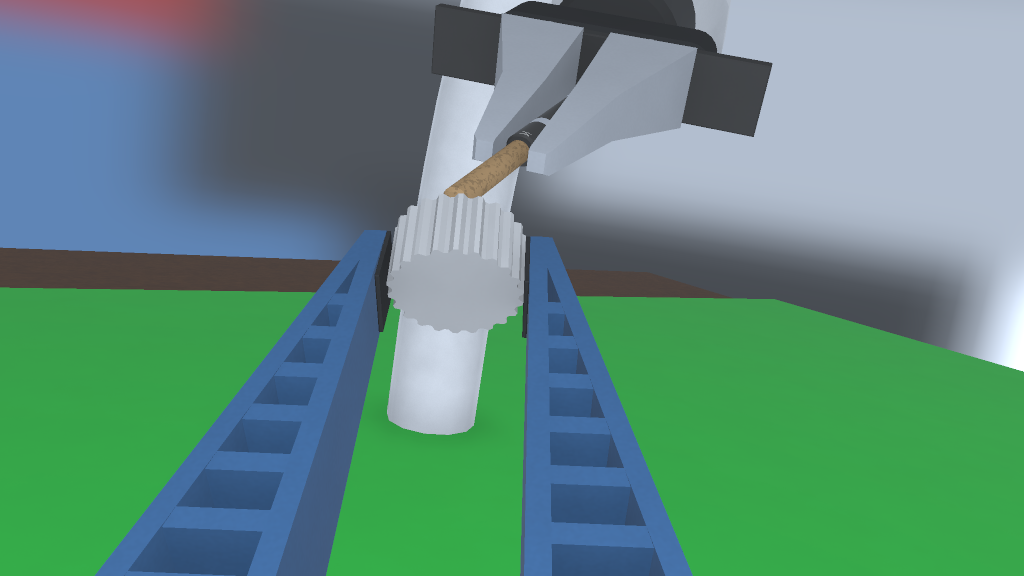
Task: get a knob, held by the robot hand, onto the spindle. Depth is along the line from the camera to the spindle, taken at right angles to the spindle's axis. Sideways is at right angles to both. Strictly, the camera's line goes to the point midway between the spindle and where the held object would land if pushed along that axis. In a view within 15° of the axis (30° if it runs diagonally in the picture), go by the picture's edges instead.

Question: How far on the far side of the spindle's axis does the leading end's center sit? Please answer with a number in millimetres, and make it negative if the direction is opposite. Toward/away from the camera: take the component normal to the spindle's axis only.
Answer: -6

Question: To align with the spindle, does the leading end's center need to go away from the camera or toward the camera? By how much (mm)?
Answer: away, 6 mm

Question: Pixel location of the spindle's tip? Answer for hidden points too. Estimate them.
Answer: (453, 201)

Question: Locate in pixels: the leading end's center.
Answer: (460, 239)

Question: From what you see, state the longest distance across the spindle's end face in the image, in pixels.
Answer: 20 px

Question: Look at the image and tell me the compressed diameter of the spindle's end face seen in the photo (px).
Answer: 16 px

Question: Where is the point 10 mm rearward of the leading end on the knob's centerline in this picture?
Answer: (456, 278)

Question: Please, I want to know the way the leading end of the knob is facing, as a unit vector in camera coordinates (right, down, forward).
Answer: [0.04, -0.79, 0.61]

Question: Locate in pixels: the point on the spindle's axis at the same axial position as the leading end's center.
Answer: (420, 226)

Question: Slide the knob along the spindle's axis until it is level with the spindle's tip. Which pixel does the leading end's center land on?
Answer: (491, 212)

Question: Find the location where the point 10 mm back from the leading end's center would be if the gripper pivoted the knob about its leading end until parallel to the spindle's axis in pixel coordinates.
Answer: (437, 258)
